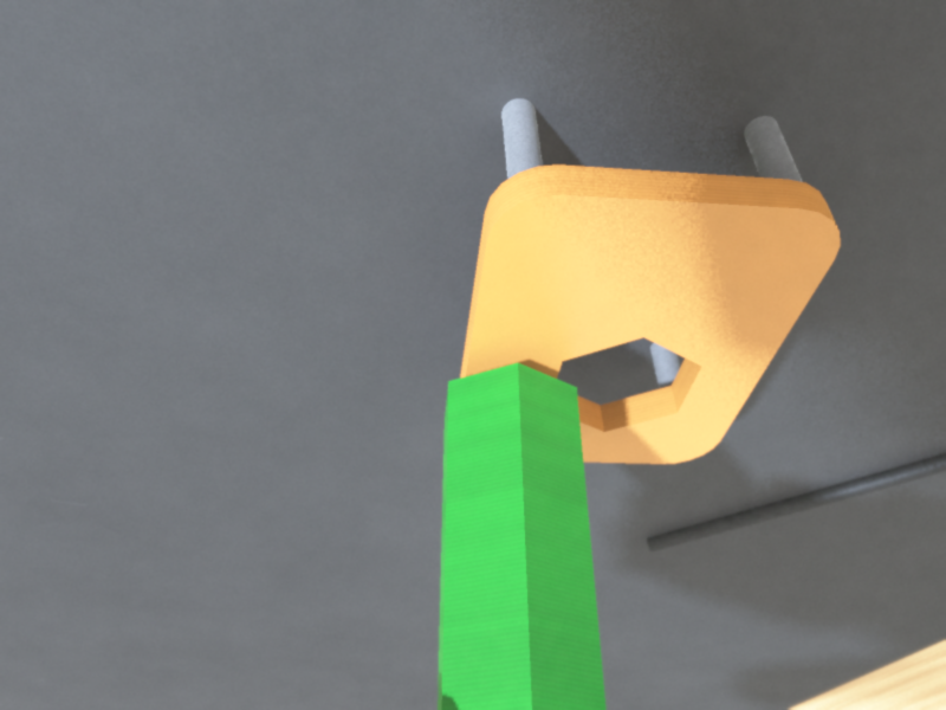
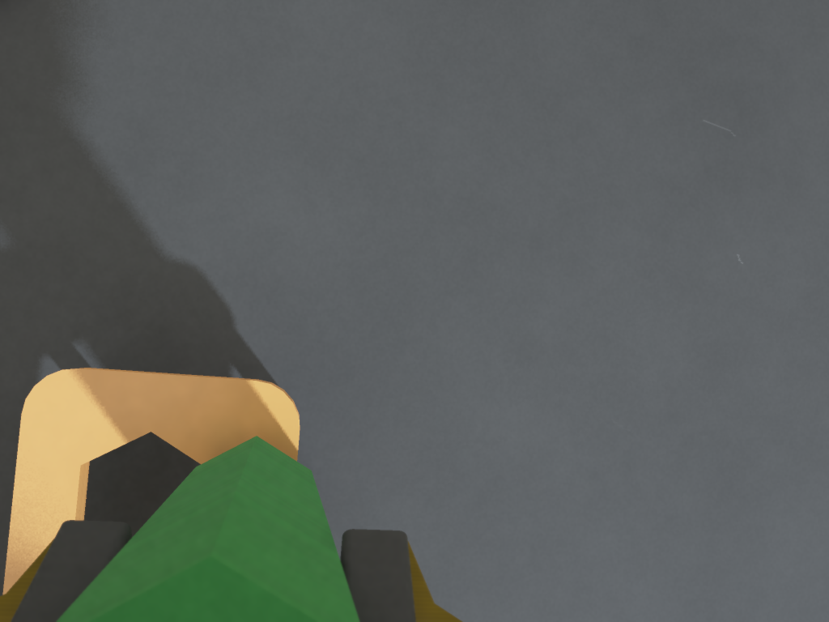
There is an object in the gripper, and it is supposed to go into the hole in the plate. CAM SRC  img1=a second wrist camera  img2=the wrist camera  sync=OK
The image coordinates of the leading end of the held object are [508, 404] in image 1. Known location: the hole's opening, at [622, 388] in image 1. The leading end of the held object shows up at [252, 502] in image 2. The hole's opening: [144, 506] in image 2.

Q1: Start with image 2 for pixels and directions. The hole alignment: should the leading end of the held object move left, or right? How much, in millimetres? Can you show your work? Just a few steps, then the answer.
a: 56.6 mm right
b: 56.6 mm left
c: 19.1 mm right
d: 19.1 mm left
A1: Tip at [252, 502], hole at [144, 506]
Gap along the axis ≈ 2.5 mm
Pushed straight in, it lands at [253, 499]
Its miss has a component of 109.0 px right
Scale that way ≈ 5.7 px/mm
Offset = 109.0 / 5.7 = 19.1 mm
Answer: d

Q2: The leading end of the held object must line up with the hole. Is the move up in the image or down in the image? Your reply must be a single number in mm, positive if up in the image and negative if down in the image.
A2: -0.7

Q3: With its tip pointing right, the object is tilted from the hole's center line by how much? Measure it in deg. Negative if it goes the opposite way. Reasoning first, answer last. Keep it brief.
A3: Tip at [252, 502]
50 mm back along its center line: [236, 573]
If it were straight, that would be at [221, 588]
The difference has a component of 14.4 px right
At about 8.91 px/mm, that's 14.4 / 8.91 = 1.6 mm
Its tail end leans asin(1.6 / 50) = 2° that way, so its tip points left
Answer: -2

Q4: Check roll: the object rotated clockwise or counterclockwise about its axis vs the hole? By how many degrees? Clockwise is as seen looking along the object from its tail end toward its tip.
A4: Counterclockwise, 1°

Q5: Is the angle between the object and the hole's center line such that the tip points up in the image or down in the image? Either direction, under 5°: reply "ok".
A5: ok
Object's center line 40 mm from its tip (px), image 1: [516, 653]
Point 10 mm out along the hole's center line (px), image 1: [631, 439]
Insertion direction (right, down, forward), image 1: [-0.04, -0.79, 0.61]
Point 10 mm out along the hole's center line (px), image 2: [131, 518]
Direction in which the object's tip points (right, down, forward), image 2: [-0.17, 0.08, 0.98]
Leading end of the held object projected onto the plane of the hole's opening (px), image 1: [507, 392]
